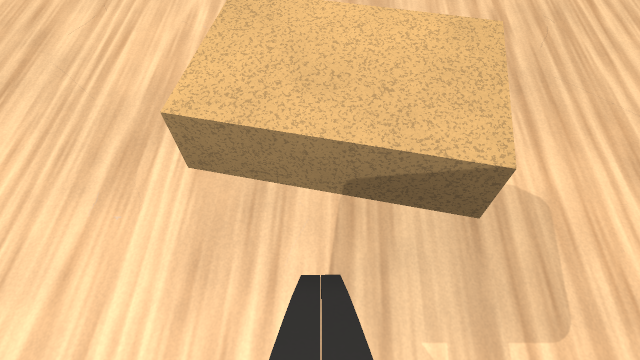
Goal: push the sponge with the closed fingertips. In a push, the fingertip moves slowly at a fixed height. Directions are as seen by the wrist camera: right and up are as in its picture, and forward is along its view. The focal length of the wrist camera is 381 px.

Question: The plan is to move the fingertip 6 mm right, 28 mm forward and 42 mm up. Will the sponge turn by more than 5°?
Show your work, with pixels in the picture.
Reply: The push goes from (320, 283) to (341, 115).
In the picture, it goes mostly up.
The center of mass is at (345, 94). Projected to the push's height, it's at (346, 77).
The push's line passes through the center of mass.
Pushing up, through the center of mass, slides it with almost no turn.
Answer: No
